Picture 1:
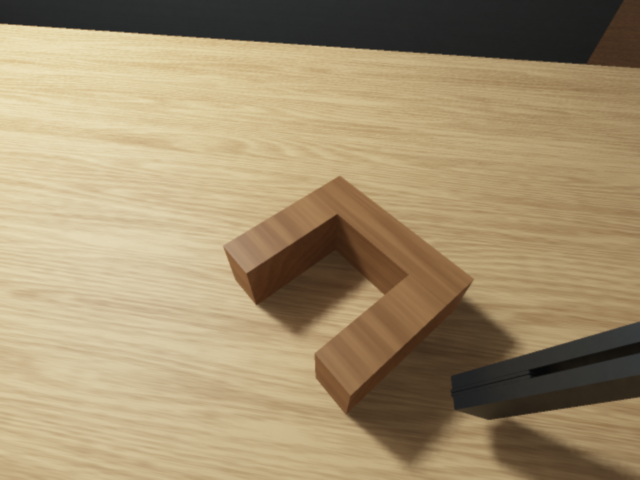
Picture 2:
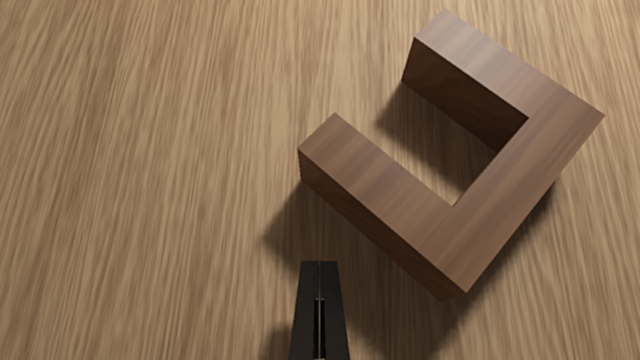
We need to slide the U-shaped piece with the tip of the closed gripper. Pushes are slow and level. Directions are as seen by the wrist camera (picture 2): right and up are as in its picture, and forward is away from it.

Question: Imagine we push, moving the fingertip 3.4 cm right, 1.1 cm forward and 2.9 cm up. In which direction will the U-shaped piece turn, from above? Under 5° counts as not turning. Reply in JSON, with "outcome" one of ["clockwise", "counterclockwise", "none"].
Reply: {"outcome": "none"}

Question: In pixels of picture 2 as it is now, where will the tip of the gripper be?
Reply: (414, 195)
